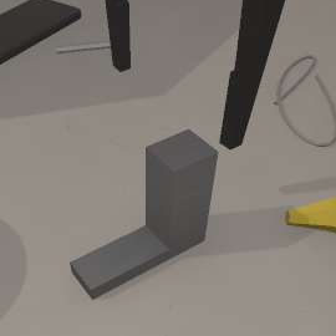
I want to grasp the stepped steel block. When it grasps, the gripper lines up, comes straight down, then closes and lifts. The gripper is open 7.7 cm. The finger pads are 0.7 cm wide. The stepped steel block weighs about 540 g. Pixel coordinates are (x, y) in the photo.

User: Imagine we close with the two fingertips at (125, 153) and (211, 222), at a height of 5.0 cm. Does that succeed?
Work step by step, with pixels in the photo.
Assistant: Way in: clear.
The fingers overlap it by 2.0 cm from their tips.
Width at the pads: 2.6 cm
Once gripped, the pads press on it head-on.
Weight: about 540 g
Center of mass: (165, 212), 0.1 cm horizontally from the middle of where it's gripped
The pads can hold that.
Answer: Yes
